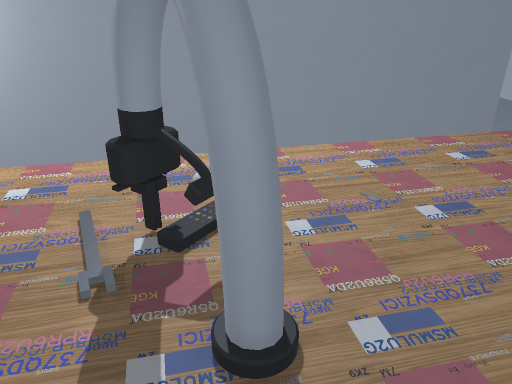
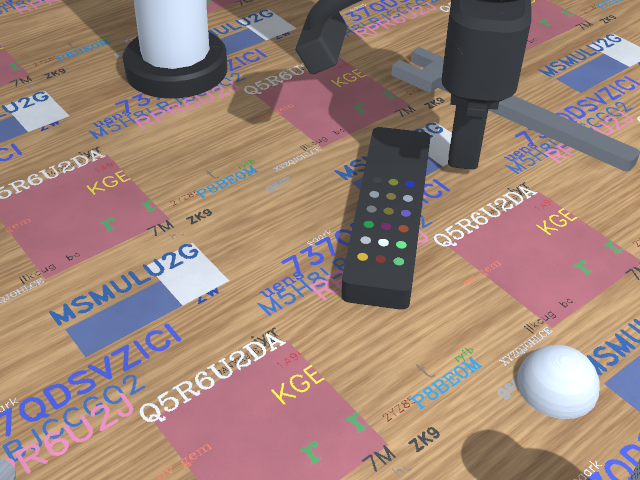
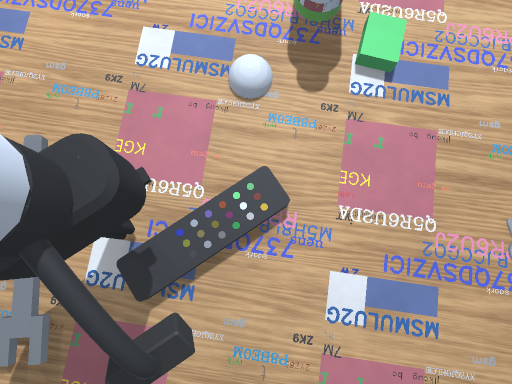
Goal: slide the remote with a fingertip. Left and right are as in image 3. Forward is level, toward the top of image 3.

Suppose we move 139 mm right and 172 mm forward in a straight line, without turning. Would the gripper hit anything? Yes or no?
Yes
